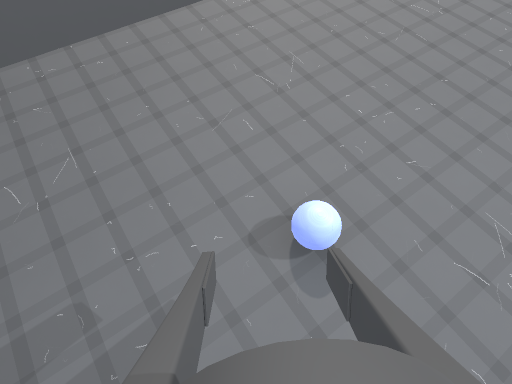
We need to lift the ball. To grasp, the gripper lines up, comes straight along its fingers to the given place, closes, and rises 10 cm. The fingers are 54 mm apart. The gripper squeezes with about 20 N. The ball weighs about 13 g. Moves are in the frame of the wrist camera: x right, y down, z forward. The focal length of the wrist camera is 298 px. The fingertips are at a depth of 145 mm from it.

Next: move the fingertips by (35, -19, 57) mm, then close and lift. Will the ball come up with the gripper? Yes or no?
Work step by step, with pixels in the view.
Open fingertips: (278, 216) and (358, 214)
Their height above the table: 27 mm
Way in: clear.
The fingers overlap it by 12 mm from their tips.
Width at the pads: 32 mm
Once gripped, the pads press on it about 20° from head-on.
Weight: about 13 g
Center of mass: (316, 225)
The pads can hold that.
Answer: Yes
